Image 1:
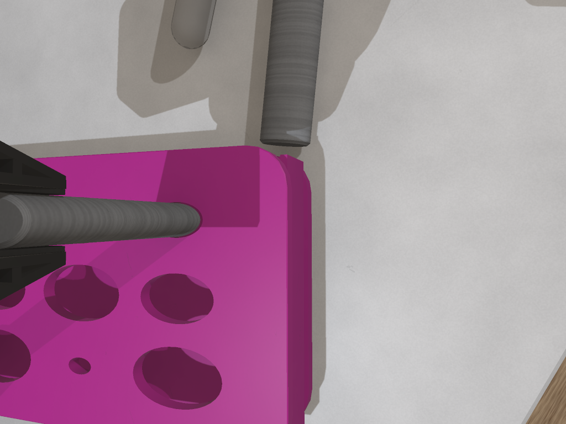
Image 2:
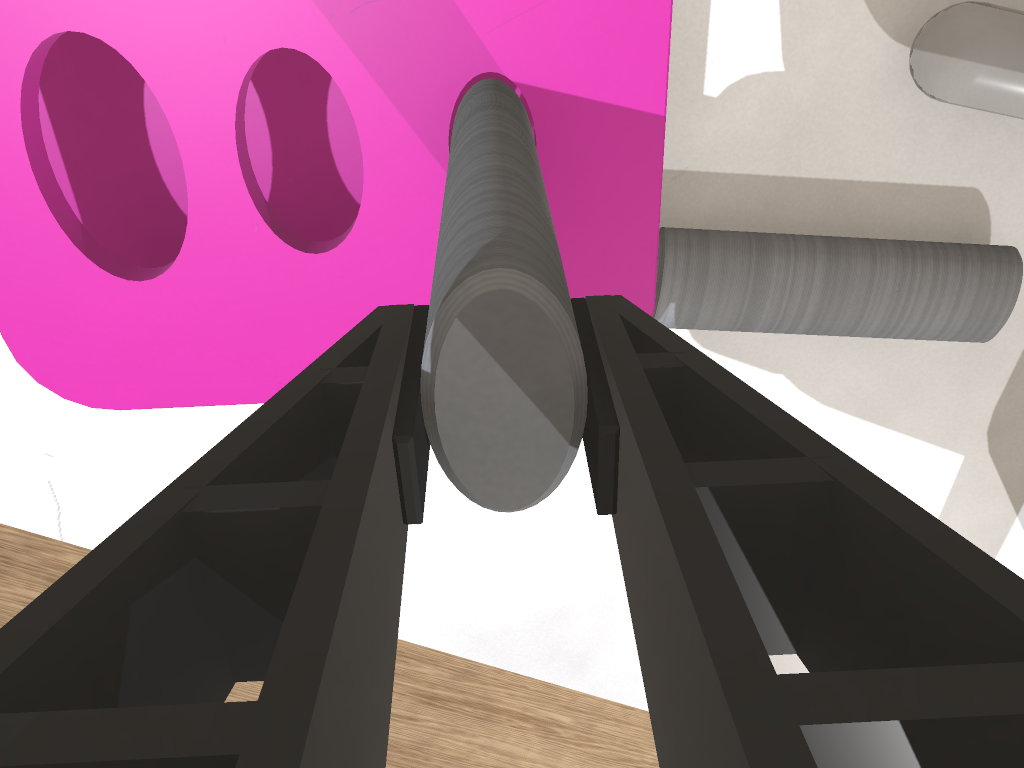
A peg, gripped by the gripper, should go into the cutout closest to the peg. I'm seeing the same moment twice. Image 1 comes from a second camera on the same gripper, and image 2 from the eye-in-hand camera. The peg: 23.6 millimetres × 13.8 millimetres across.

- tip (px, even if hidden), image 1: x=176, y=219
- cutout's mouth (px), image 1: x=176, y=219
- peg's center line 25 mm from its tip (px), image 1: x=138, y=220
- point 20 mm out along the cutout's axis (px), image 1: x=146, y=219
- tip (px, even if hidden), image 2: x=492, y=150
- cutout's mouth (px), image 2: x=492, y=148
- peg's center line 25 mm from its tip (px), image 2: x=494, y=195
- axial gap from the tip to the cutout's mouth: 0.2 mm
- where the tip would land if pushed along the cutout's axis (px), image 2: x=492, y=150
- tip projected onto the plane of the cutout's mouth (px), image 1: x=176, y=219
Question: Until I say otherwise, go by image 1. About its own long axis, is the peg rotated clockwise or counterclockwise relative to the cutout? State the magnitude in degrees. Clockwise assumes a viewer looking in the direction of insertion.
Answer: 0.0°
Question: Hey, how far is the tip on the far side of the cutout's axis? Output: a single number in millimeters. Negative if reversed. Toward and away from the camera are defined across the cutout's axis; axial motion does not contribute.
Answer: -0.2
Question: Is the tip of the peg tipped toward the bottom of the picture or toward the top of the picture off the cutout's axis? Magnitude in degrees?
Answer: 0.1° up
